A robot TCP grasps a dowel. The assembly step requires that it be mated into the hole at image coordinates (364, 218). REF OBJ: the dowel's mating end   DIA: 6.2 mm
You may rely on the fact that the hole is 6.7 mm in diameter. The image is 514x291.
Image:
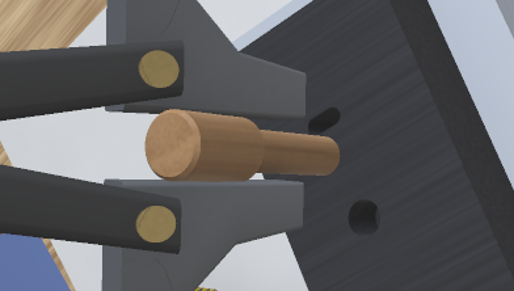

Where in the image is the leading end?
(323,156)

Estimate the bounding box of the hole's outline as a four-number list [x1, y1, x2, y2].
[348, 199, 380, 236]

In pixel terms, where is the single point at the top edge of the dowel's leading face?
(323,136)

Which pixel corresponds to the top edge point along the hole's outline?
(364,199)

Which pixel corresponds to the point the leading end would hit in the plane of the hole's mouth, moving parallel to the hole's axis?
(383,160)

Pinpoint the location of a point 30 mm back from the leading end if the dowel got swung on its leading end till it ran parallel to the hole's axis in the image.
(177,145)

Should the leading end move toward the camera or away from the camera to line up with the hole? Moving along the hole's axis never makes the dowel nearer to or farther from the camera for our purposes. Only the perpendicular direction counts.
away

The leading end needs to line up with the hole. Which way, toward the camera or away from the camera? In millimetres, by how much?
away, 3.7 mm
